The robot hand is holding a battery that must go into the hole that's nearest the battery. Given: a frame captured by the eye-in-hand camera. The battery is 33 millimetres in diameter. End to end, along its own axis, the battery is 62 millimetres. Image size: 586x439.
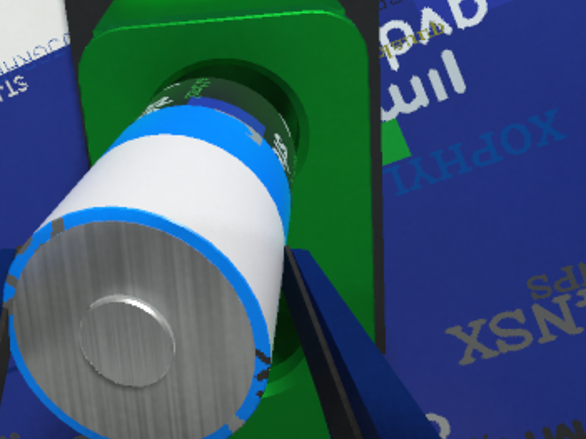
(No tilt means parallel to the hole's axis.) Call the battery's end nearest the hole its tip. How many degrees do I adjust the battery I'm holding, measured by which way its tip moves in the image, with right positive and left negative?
-8.7°
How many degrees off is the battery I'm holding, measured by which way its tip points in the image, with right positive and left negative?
8.7°
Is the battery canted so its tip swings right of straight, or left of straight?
Right
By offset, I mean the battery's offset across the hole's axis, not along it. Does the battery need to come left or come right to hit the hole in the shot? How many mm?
Right, 2.7 mm
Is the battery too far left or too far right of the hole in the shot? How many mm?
Left, 2.7 mm
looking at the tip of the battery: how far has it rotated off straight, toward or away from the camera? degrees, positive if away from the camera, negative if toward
+4.2°
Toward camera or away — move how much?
3.5 mm away from the camera.
